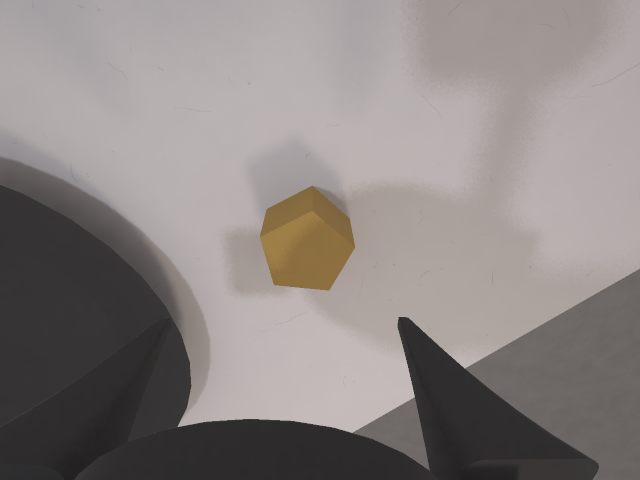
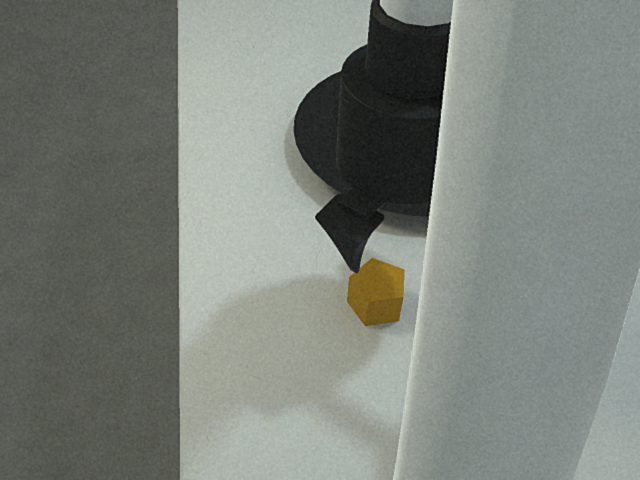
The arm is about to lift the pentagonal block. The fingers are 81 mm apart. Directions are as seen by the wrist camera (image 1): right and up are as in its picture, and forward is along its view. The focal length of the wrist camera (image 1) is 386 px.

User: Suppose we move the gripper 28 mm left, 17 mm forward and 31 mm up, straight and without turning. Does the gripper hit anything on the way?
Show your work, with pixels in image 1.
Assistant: Path of the gripper's tip: (285, 322) to (219, 237)
Height above the table: 72 mm to 41 mm
Nothing is in the way.
Answer: No.
